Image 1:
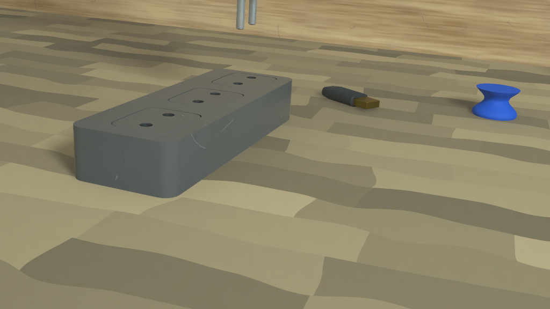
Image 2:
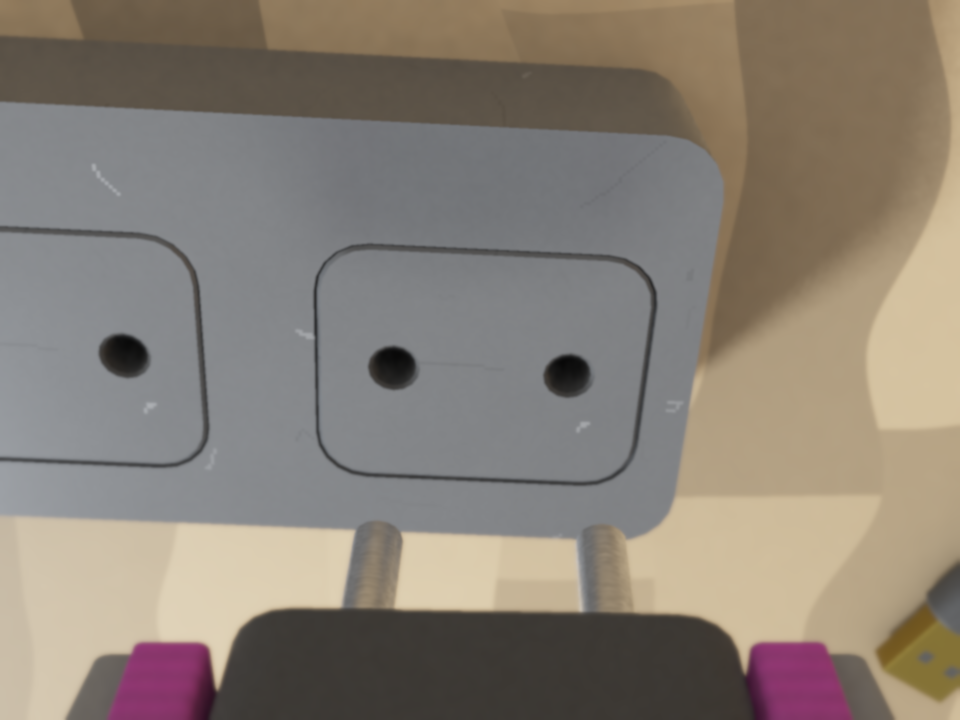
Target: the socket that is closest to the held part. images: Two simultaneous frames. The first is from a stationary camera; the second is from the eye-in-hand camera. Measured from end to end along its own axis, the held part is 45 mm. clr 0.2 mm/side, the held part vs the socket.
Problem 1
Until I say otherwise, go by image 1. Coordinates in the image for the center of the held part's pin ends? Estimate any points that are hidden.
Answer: [246, 26]
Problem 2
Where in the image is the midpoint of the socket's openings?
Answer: [244, 80]
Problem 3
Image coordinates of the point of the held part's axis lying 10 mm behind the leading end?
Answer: [247, 8]
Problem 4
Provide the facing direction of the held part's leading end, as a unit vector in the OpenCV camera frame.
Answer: [-0.06, 0.94, 0.35]
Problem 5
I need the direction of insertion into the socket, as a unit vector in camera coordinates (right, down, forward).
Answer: [-0.06, 0.95, 0.32]
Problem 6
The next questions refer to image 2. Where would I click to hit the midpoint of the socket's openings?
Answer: [481, 371]
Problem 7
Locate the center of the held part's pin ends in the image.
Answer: [489, 538]
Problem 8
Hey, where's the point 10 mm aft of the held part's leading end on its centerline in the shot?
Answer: [487, 619]
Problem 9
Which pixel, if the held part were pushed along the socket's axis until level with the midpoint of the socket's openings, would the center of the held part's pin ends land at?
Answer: [487, 364]
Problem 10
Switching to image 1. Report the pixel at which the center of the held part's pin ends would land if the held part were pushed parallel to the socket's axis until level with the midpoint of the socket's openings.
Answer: [243, 80]
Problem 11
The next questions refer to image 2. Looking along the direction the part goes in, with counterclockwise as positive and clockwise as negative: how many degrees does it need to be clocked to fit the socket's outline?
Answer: -3°
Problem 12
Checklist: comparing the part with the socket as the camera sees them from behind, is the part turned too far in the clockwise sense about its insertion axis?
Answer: No
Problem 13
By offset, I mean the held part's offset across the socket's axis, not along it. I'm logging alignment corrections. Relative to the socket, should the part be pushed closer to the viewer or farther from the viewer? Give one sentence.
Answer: It should be pushed farther from the viewer.
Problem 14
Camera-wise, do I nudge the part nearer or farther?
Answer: farther
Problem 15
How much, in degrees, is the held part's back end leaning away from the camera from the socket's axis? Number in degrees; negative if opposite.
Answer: 1
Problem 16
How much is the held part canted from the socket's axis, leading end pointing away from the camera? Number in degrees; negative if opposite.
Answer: -1
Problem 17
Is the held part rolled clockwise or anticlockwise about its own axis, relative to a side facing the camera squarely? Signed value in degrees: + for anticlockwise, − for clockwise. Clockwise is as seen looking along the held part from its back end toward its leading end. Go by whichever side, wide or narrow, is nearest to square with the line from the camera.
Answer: 1
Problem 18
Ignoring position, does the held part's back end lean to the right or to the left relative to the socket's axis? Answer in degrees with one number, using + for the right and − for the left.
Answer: -1
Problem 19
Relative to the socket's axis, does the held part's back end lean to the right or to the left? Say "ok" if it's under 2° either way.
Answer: ok
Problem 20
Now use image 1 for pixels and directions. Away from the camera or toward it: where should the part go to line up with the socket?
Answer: Toward it
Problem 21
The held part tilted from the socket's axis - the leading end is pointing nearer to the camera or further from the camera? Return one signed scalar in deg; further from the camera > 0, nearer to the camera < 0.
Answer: 2
